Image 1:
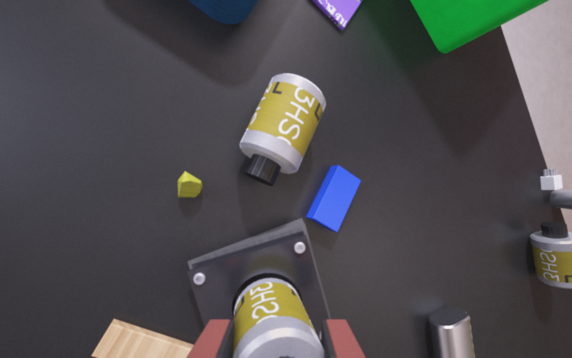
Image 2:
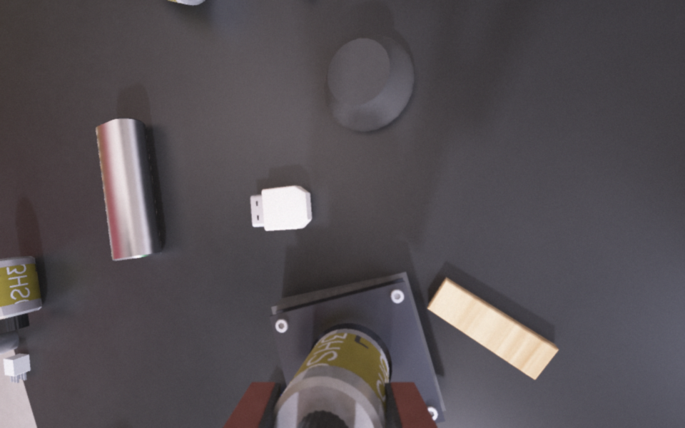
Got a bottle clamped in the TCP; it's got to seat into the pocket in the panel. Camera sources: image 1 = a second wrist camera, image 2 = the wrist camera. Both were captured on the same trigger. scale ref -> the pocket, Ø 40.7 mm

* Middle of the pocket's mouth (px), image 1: x=267, y=307
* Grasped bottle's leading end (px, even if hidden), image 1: x=267, y=309
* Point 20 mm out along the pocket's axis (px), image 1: x=268, y=330
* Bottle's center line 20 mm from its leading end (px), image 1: x=272, y=331
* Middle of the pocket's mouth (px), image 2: x=349, y=366
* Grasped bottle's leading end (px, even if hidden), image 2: x=348, y=367
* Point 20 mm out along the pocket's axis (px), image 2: x=345, y=388
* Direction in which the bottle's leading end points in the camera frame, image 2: [0.18, 0.03, 0.98]
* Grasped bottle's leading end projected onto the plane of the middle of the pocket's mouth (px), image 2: x=349, y=366
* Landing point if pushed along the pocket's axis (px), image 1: x=267, y=307
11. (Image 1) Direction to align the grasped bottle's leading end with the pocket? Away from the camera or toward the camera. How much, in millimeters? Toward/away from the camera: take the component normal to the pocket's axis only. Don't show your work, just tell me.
Toward, 0.1 mm
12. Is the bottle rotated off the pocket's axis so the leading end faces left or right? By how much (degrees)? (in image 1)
Left, 5°
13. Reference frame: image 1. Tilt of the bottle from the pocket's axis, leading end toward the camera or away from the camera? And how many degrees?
Away, 1°
